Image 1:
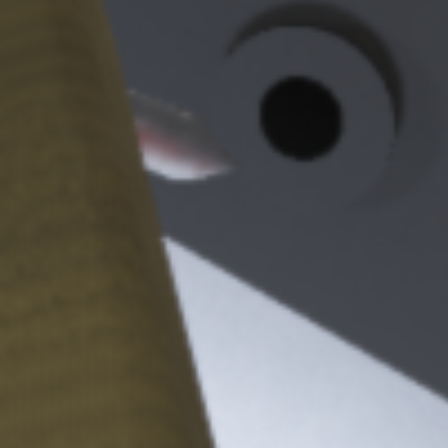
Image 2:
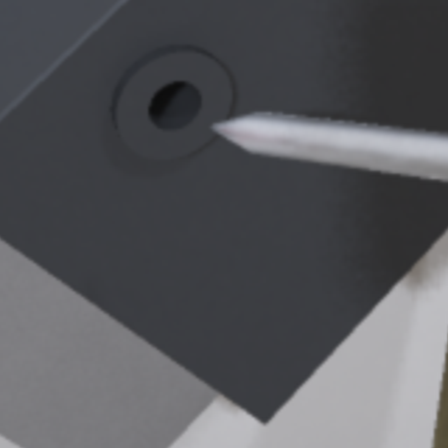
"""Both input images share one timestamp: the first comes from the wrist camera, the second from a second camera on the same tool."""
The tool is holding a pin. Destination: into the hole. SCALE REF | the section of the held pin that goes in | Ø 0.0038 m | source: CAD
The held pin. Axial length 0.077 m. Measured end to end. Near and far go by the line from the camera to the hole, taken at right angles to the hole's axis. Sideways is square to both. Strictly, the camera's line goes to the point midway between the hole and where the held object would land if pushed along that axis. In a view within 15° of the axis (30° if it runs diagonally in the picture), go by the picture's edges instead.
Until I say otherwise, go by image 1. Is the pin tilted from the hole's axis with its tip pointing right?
Yes

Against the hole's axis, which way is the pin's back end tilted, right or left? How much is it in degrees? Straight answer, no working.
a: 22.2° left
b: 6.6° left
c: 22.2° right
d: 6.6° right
a

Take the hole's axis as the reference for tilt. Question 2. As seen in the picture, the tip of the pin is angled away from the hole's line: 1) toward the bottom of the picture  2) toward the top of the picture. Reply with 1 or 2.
1

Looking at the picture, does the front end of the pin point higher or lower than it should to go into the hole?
lower

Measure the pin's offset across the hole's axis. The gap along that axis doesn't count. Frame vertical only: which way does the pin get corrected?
Toward the top

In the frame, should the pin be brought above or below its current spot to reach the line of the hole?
Above
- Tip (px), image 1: [231, 165]
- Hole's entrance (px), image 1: [300, 118]
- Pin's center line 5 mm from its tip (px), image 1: [189, 149]
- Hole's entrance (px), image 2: [175, 105]
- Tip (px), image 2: [214, 127]
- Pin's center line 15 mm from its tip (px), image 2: [335, 142]
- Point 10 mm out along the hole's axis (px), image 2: [206, 151]
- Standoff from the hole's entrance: 11.7 mm
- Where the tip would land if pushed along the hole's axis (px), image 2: [177, 75]
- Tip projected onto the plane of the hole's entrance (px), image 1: [252, 132]
